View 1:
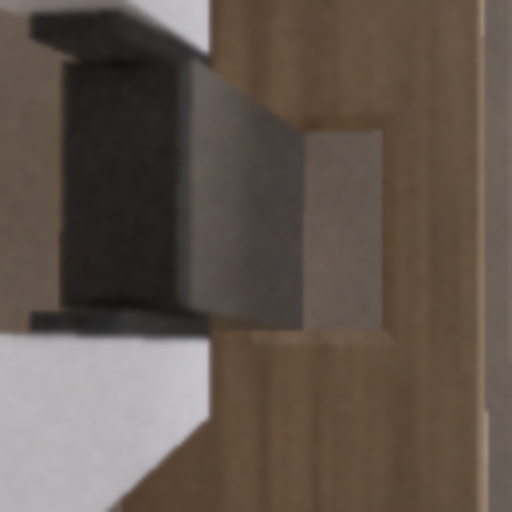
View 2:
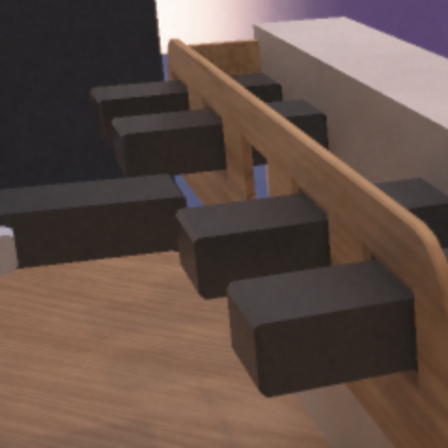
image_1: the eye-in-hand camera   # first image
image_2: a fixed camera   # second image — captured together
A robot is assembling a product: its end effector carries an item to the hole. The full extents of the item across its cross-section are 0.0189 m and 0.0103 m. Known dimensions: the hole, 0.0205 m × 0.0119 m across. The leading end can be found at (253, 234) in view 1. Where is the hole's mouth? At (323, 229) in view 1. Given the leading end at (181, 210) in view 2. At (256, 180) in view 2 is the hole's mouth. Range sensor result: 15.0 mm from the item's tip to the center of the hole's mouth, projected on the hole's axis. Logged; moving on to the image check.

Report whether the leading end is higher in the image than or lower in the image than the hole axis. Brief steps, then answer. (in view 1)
Leading end at (253, 234), hole at (323, 229)
Gap along the axis ≈ 15.0 mm
Pushed straight in, it lands at (288, 243)
Its miss has a component of 13.7 px toward the bottom of the picture
Scale that way ≈ 9.63 px/mm
Offset = 13.7 / 9.63 = 1.4 mm
So: Lower
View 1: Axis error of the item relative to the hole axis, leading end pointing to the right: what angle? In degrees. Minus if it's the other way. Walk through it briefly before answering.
Leading end at (253, 234)
30 mm back along its center line: (172, 202)
If it were straight, that would be at (164, 210)
The difference has a component of 8.2 px to the right
At about 11.63 px/mm, that's 8.2 / 11.63 = 0.7 mm
Its back end leans asin(0.7 / 30) = 1° that way, so its leading end points to the left
So: -1
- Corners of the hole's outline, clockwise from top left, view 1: (267, 132), (380, 128), (380, 328), (267, 328)
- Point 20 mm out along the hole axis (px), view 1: (278, 215)
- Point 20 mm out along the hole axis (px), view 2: (151, 193)
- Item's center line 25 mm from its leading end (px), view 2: (42, 224)
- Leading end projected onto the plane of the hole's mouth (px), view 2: (259, 200)
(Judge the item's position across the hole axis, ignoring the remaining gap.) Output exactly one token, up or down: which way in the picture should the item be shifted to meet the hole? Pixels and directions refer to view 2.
up
